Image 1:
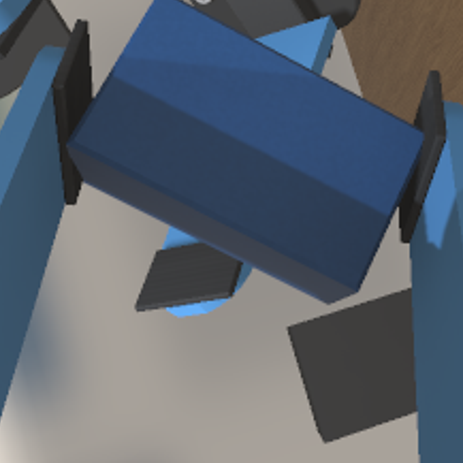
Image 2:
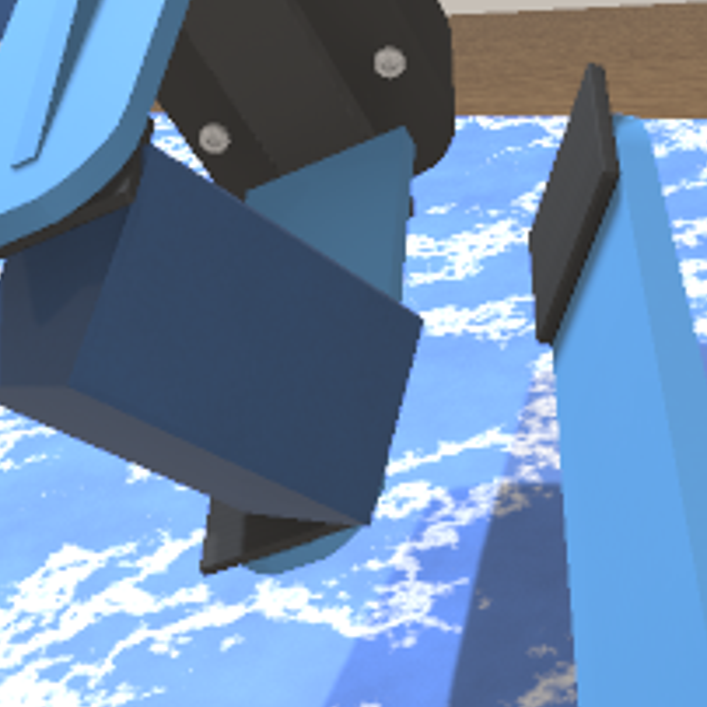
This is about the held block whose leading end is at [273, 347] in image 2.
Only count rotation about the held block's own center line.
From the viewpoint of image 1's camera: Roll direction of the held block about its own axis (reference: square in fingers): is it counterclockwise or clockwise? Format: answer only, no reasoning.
Clockwise
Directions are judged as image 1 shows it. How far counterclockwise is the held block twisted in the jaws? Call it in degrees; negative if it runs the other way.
-20.0
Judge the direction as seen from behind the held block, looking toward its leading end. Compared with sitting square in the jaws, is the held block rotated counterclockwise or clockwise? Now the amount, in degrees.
Clockwise, 20.0 deg
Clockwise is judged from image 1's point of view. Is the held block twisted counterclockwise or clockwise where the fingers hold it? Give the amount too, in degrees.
Clockwise, 20.0 deg
